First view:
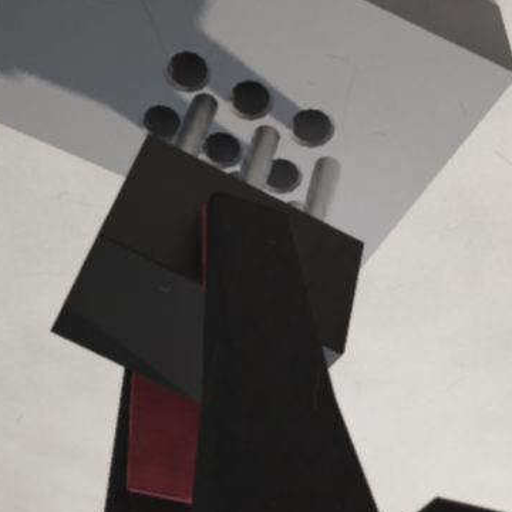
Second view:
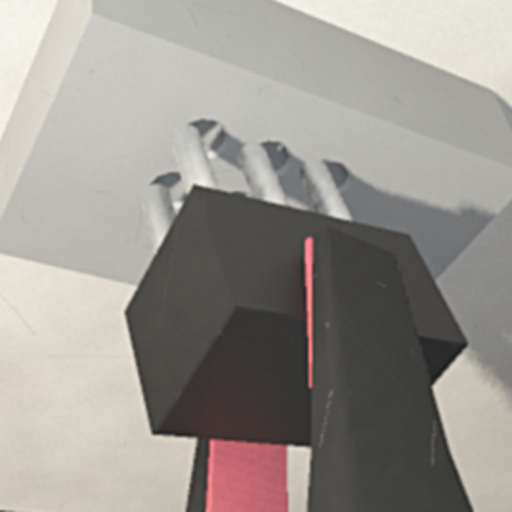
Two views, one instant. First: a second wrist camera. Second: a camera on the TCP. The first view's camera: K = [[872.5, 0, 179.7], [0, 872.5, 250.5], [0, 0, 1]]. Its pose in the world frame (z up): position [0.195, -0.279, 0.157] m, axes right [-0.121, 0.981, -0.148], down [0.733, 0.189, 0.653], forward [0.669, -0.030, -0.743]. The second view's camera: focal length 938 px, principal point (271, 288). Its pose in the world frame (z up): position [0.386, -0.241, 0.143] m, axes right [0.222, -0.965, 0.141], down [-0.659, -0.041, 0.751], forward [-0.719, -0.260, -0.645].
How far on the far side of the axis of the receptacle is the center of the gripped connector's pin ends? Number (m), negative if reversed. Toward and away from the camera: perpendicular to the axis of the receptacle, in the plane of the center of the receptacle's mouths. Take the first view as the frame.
0.0038

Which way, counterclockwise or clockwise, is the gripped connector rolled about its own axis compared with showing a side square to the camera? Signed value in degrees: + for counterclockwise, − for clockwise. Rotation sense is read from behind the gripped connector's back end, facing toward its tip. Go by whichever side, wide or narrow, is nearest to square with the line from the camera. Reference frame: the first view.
-10

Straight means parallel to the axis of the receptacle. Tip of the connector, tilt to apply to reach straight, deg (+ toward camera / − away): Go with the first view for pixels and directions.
-4°
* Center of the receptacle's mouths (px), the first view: (235, 125)
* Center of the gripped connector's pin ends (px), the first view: (252, 159)
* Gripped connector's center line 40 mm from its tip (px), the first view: (194, 323)
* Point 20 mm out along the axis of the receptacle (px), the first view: (222, 193)
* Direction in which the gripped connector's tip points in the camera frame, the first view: [0.27, -0.67, 0.69]
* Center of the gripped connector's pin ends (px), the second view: (235, 183)
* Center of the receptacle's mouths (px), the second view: (252, 185)
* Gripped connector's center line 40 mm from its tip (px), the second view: (305, 368)
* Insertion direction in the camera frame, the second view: [-0.14, -0.75, 0.64]
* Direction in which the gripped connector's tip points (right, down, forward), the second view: [-0.26, -0.71, 0.66]
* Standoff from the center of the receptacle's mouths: 0.0039 m
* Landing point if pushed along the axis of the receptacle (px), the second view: (232, 167)
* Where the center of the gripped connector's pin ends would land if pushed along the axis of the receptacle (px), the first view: (254, 146)
